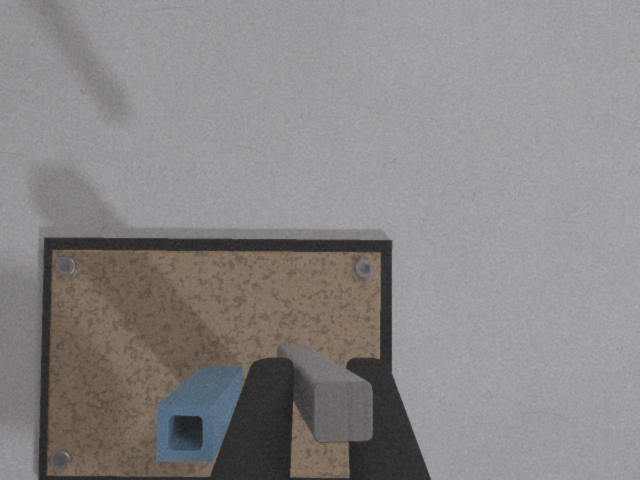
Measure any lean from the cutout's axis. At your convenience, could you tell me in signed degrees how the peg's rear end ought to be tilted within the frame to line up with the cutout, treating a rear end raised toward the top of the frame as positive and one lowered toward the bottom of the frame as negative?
-3°
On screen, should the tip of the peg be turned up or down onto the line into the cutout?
up
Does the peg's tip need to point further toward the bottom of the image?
No
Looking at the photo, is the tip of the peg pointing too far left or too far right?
It's pointing too far left.
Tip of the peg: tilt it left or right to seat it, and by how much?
Right by 7°
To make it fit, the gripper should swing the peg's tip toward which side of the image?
Right
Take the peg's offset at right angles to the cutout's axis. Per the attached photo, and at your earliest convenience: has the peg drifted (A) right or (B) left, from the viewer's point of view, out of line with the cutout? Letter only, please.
A
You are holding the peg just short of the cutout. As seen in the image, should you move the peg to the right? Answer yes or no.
No
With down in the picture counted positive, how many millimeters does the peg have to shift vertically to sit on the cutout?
18.4 mm
